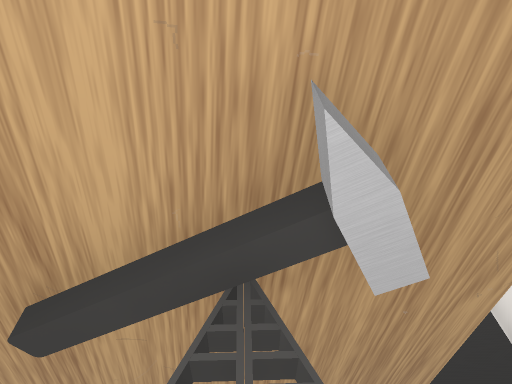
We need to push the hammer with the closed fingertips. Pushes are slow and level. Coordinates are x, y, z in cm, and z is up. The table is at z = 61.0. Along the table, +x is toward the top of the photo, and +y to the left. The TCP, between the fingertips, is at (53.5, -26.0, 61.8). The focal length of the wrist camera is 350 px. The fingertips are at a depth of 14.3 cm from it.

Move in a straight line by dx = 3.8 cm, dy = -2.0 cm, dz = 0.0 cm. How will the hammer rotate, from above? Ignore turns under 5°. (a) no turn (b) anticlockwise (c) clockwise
c
